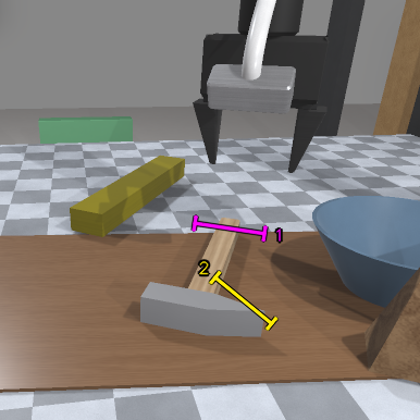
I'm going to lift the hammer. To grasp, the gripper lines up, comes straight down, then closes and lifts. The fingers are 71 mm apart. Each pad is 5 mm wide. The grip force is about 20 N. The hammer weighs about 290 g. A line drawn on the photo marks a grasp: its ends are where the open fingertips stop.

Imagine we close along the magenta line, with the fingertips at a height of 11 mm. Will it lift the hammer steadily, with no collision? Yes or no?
No
